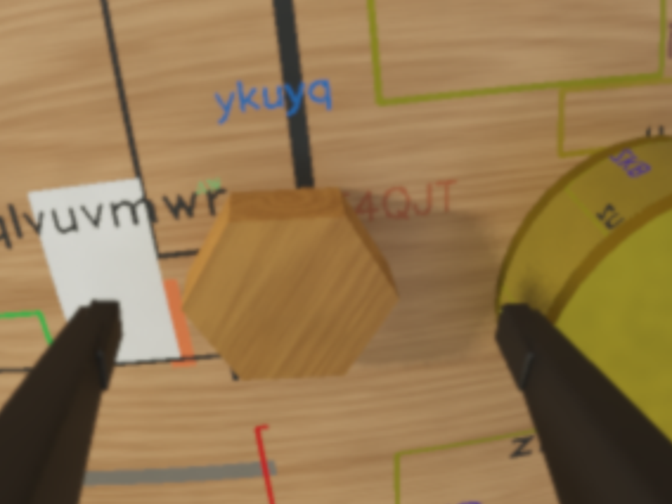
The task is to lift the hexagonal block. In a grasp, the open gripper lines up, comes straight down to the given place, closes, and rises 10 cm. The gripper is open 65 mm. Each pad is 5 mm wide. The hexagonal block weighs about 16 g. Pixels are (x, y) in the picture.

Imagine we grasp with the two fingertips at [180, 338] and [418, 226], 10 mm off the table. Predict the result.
It's held firmly, and lifts cleanly.
